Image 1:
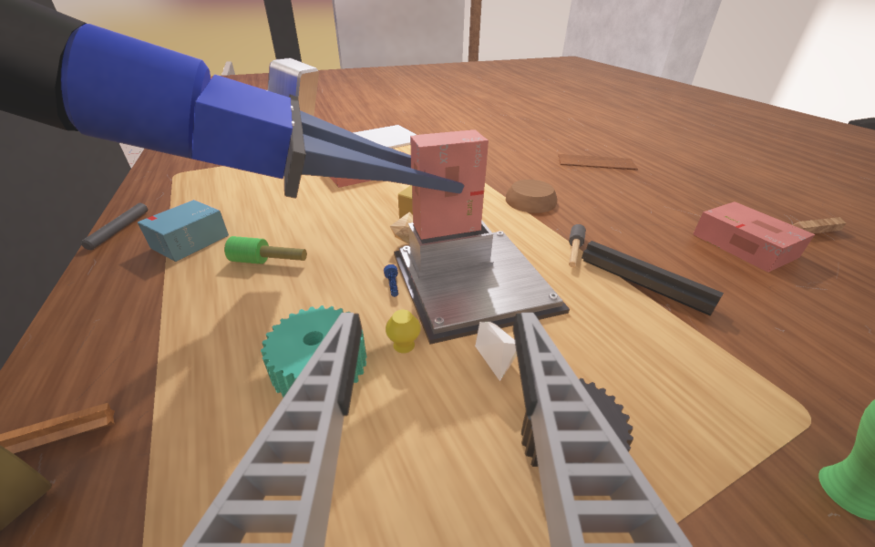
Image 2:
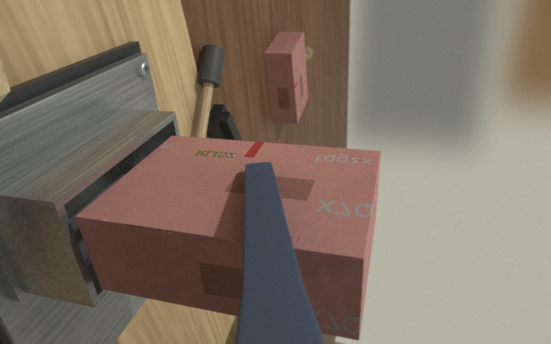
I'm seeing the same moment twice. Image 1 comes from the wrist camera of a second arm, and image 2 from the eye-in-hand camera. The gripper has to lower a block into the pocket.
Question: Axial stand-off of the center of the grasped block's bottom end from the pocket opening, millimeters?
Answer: 2.0 mm
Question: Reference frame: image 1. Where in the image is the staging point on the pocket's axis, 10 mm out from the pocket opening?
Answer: [450, 217]
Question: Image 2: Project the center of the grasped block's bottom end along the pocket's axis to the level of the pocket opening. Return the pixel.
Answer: [134, 203]
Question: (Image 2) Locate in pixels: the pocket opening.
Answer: [139, 197]
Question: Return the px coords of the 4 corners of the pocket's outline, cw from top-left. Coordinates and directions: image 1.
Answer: [412, 224], [475, 215], [489, 233], [422, 243]
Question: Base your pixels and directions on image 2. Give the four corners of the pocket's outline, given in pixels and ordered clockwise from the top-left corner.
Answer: [63, 205], [173, 120], [187, 193], [97, 295]
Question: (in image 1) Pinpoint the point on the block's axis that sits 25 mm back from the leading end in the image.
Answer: [447, 197]
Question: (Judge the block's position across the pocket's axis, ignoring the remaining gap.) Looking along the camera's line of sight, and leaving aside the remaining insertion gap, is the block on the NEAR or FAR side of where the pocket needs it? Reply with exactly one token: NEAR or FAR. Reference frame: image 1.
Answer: NEAR
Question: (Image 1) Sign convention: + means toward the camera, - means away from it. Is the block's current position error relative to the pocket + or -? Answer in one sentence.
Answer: The error is +.
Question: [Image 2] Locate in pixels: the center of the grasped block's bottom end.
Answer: [140, 203]
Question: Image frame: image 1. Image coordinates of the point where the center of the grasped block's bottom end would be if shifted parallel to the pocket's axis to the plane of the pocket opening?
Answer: [446, 229]
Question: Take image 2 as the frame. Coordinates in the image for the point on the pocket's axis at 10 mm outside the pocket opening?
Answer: [168, 201]
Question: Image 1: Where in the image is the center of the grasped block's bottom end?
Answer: [446, 227]
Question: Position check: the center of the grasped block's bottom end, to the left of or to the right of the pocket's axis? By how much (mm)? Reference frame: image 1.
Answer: 2.8 mm left
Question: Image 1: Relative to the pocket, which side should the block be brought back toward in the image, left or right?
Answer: Right
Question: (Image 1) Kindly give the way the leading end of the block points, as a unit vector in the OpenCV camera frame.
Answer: [-0.01, 0.80, 0.60]
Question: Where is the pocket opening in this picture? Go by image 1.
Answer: [450, 228]
